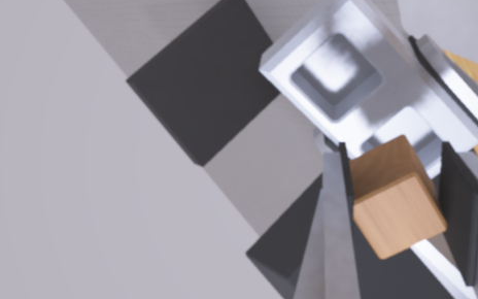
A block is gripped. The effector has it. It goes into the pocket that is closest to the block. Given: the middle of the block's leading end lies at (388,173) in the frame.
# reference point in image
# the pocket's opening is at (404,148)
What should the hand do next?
Roll the block 13° counterclockwise, as seen from its rear end. Move the block 6.1 mm right and 7.5 mm away from the camera. Then guide it straight in.

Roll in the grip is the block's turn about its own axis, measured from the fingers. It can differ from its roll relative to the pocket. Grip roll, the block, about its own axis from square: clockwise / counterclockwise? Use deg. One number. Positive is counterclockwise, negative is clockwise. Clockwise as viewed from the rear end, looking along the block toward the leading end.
+30

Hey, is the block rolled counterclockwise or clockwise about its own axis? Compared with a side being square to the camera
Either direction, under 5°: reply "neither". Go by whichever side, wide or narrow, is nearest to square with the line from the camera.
counterclockwise

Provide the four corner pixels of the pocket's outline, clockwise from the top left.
(358,147), (409,105), (451,150), (400,188)

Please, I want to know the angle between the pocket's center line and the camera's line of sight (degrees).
28°

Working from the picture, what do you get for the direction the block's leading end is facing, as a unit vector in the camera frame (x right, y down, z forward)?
[-0.01, -0.47, 0.88]

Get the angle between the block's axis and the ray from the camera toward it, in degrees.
30°

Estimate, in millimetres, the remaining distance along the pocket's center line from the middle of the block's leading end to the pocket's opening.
25.2 mm

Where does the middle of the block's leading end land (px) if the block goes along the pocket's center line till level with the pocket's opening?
(379,132)

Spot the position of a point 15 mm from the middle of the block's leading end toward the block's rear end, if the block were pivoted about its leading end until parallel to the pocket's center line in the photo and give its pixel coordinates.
(395,204)

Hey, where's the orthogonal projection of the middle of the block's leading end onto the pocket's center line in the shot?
(417,192)

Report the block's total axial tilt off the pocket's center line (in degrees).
0°
